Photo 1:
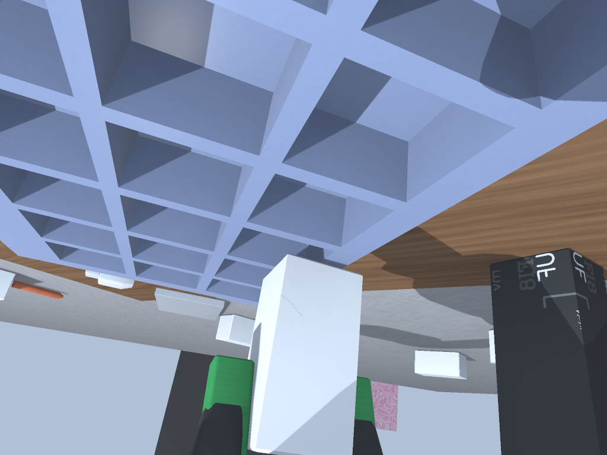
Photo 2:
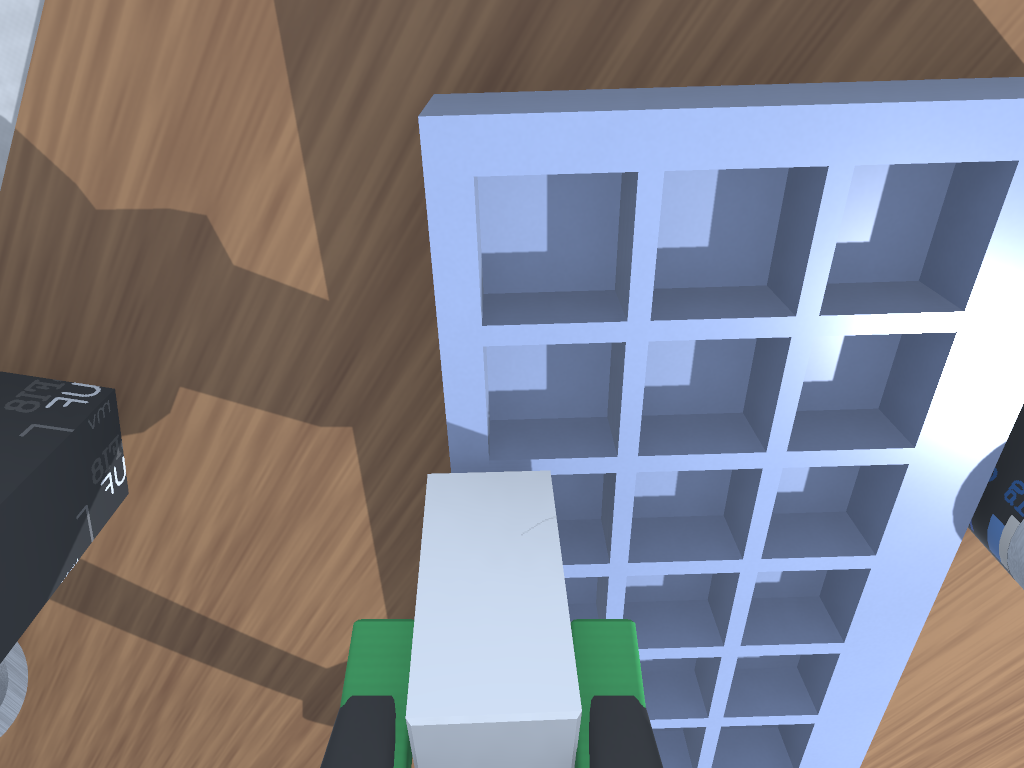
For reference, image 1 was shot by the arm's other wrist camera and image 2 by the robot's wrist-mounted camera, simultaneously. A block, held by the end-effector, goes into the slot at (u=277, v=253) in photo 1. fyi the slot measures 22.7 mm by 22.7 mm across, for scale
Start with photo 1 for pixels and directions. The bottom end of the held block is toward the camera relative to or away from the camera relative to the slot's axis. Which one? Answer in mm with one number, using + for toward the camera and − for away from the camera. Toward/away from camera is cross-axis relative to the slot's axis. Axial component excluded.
-8.0
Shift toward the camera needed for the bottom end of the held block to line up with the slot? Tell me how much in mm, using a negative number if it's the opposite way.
+8.0
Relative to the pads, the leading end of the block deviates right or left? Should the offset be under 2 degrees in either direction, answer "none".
right
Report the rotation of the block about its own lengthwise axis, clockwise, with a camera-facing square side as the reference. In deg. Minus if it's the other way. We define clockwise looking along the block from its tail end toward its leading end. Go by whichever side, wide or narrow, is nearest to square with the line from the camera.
+20
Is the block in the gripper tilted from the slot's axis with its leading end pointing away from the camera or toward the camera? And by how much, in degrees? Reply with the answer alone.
away, 5 degrees
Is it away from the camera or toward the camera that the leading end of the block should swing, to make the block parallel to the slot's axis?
toward
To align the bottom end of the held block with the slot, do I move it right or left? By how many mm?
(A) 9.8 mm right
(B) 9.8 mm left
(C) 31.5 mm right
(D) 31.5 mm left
B
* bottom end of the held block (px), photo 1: [310, 275]
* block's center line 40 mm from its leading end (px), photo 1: [289, 439]
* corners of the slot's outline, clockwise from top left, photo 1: [243, 227], [334, 251], [303, 273], [226, 254]
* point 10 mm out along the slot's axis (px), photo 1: [270, 290]
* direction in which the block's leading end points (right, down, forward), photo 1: [0.13, -0.87, 0.48]
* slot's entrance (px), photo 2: [552, 522]
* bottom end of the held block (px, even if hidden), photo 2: [490, 512]
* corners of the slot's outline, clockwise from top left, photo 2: [489, 476], [616, 472], [609, 563], [494, 567]
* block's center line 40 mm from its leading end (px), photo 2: [494, 738]
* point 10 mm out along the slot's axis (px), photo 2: [556, 561]
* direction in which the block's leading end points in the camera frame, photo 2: [-0.04, -0.58, 0.81]
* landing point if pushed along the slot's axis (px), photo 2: [490, 504]
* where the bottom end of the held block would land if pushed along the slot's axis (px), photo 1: [311, 268]
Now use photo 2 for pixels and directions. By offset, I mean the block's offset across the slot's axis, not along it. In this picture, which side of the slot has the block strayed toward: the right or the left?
It has strayed toward the left.
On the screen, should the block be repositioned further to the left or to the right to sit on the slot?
It should be repositioned further to the right.
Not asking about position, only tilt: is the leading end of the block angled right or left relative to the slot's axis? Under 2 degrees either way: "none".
none
